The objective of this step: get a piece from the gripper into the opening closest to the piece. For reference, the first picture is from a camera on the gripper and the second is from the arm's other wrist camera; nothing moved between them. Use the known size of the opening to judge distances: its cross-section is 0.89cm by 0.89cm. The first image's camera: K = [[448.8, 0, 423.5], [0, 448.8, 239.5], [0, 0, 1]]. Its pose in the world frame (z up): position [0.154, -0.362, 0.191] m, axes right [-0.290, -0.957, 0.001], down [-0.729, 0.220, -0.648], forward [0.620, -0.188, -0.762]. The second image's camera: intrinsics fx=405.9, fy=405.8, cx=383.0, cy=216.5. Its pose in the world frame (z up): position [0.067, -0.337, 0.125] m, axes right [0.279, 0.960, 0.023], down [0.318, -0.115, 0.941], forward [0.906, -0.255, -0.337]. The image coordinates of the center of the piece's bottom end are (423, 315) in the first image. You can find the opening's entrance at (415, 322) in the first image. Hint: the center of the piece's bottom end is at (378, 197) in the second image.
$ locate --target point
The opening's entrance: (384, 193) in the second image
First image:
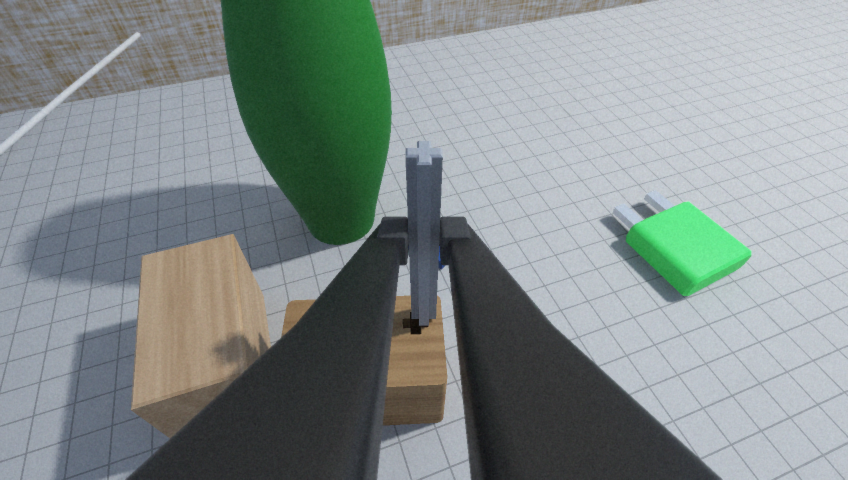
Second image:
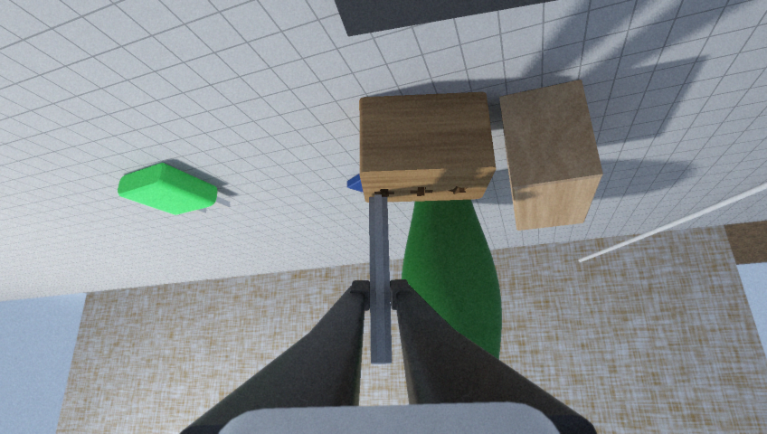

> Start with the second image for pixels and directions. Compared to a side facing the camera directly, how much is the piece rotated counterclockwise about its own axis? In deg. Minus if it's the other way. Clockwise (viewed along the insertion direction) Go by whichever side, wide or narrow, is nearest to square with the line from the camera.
0
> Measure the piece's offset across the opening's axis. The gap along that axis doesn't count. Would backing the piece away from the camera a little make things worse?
Yes
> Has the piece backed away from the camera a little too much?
Yes
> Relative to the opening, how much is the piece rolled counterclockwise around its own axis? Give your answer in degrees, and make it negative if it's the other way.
-3
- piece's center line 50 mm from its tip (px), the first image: (424, 217)
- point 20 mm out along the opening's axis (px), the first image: (414, 290)
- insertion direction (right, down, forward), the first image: [0.00, 0.65, 0.76]
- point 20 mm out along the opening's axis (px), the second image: (385, 235)
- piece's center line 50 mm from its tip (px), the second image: (380, 308)
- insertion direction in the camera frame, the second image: [-0.02, -0.94, 0.34]
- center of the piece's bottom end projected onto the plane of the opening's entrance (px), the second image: (378, 195)
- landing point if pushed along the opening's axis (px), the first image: (423, 317)
